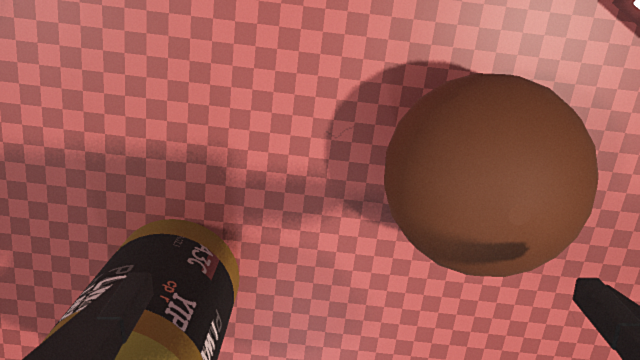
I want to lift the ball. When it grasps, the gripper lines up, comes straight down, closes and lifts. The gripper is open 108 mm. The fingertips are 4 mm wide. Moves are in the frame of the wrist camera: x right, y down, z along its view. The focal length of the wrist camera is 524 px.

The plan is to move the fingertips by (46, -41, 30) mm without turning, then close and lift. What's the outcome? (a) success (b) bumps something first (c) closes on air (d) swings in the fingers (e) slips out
e

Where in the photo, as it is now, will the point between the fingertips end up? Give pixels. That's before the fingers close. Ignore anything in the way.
(503, 135)

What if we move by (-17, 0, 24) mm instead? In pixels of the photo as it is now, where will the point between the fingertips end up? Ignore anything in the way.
(298, 268)

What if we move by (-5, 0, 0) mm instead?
(341, 286)

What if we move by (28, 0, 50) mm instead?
(431, 257)

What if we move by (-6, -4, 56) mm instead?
(333, 243)
